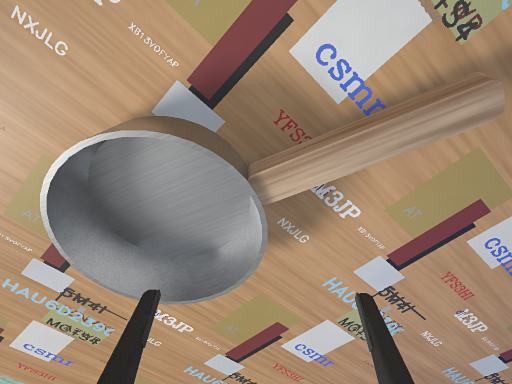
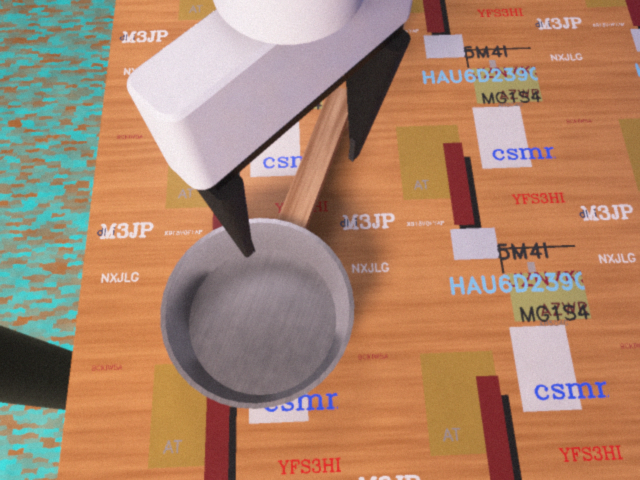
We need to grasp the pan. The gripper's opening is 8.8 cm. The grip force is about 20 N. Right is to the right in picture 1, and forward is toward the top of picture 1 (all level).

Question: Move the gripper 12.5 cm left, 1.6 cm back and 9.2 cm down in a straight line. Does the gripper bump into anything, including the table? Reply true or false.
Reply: true
